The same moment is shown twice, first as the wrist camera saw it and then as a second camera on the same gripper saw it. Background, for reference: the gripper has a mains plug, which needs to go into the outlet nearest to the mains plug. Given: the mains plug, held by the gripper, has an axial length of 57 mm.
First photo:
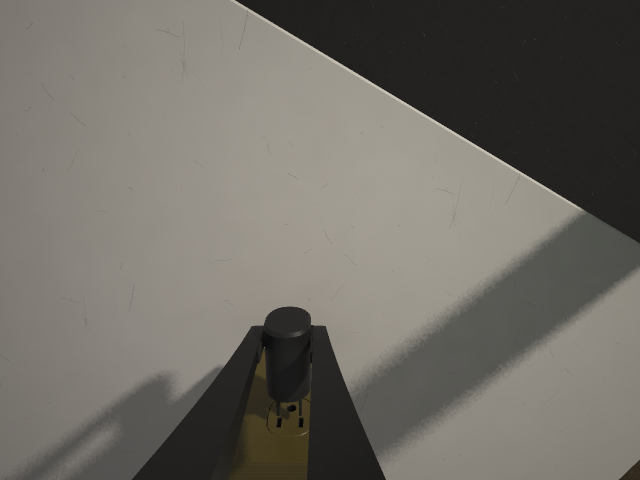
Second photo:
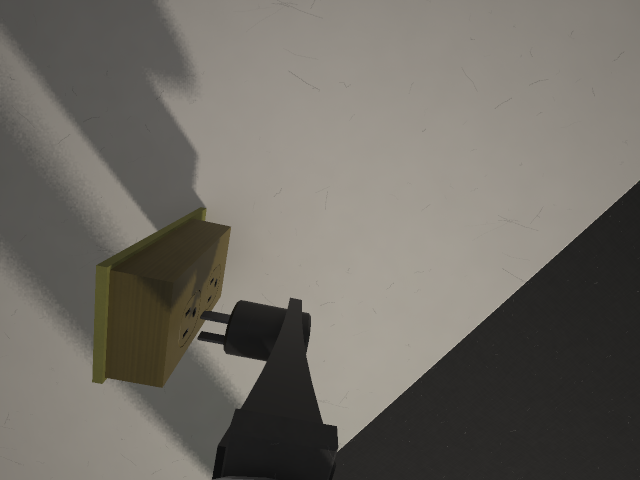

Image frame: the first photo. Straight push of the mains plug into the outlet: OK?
Yes. It's lined up and straight, so push it straight in.
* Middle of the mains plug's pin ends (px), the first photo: (290, 405)
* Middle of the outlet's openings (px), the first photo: (290, 415)
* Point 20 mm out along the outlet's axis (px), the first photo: (289, 387)
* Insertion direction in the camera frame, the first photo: [0.00, 0.96, 0.28]
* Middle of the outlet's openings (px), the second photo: (190, 317)
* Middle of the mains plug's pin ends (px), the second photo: (203, 320)
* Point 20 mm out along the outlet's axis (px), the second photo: (227, 324)
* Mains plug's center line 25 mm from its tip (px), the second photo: (249, 328)
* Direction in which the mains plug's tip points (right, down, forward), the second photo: [-0.98, -0.20, -0.06]
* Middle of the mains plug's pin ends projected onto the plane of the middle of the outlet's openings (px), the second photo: (190, 317)
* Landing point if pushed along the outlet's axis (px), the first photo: (290, 415)
